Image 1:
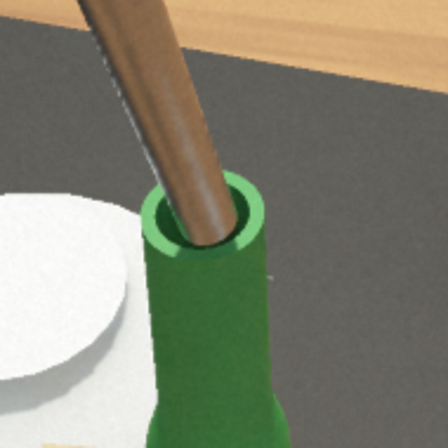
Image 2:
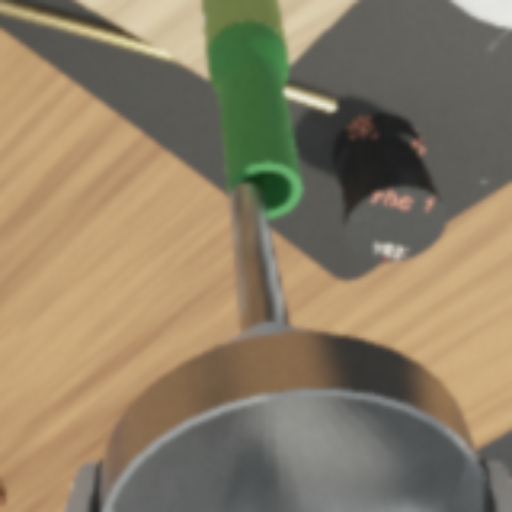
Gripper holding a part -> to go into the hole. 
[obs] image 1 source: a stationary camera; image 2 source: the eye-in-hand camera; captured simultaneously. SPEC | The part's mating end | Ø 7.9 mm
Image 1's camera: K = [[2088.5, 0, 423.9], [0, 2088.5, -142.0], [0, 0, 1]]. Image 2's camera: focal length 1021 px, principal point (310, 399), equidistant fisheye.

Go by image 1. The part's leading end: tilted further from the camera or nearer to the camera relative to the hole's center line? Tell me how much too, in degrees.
6° further
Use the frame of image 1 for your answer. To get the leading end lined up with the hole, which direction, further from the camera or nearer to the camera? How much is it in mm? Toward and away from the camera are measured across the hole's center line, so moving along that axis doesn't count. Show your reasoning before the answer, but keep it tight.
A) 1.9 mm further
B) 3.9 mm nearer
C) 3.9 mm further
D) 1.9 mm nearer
Image 1: leading end at (208, 220), hole at (202, 213)
Image 2: leading end at (246, 198), hole at (265, 191)
Let g be the gap along the axis, d the offset away from image 1's camera, and s the offset to the right in image 1
s ≈ 0.6 mm
In image 1 it looks -0.8 mm out along the axis: 0.68 g + 0.73 d = -0.8
In image 2 it looks -3.6 mm across the axis (right is positive): 0.83 d - 0.56 s = -3.6
Solving: g = 3.0 mm, d = -3.9 mm
=> C
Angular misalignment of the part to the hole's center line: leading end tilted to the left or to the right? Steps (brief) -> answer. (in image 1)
Leading end at (208, 220)
30 mm back along its center line: (137, 42)
If it were straight, that would be at (194, 12)
The difference has a component of 58.6 px to the left
At about 10.28 px/mm, that's 58.6 / 10.28 = 5.7 mm
Its tail end leans asin(5.7 / 30) = 11° that way, so its leading end points to the right
=> Right
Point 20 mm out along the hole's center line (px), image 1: (193, 81)
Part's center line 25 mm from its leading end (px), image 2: (257, 275)
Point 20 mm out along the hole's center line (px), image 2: (275, 269)
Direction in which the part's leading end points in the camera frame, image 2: [-0.12, -0.65, 0.75]
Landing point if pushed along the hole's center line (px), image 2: (244, 187)
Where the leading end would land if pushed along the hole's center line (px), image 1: (209, 239)
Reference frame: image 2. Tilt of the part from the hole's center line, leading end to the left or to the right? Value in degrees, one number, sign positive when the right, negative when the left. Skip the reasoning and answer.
-1
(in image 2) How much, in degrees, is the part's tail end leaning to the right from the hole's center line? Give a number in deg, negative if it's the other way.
1
